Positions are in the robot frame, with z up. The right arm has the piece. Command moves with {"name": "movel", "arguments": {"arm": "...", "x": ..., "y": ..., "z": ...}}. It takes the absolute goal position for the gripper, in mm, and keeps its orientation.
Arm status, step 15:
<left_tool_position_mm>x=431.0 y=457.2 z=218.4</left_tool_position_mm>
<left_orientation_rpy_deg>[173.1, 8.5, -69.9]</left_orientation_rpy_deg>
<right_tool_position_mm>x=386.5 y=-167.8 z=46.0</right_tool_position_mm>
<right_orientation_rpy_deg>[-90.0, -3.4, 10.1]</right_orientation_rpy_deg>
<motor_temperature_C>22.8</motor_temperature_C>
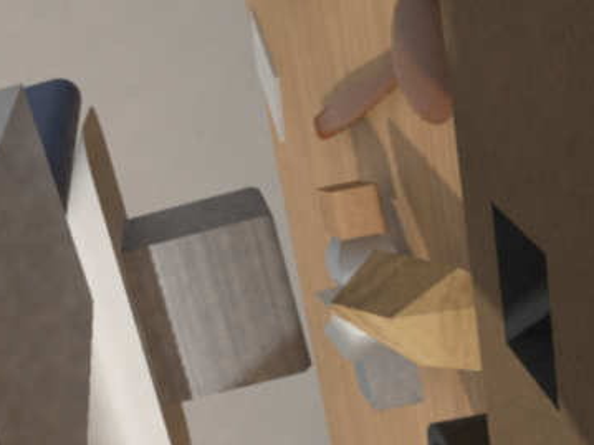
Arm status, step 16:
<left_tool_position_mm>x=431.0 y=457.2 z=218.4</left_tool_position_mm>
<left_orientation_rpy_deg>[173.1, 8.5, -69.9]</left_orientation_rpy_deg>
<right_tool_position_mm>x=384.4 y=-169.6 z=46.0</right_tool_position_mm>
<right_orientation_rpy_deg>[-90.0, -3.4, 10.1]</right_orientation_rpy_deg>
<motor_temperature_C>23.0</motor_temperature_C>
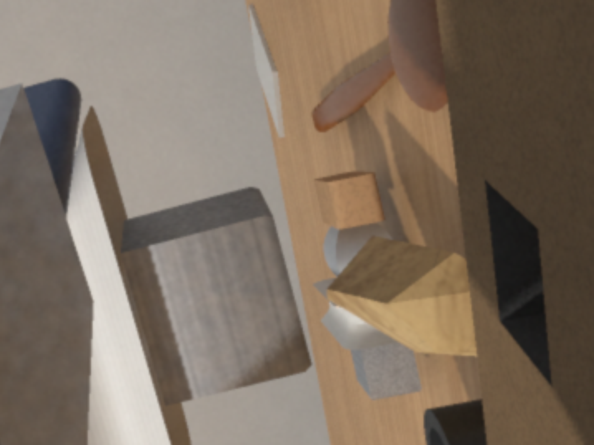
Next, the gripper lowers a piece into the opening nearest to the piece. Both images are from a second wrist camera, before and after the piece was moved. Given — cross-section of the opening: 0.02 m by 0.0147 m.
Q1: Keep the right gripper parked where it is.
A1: {"name": "movel", "arguments": {"arm": "right", "x": 384.4, "y": -169.6, "z": 46.0}}
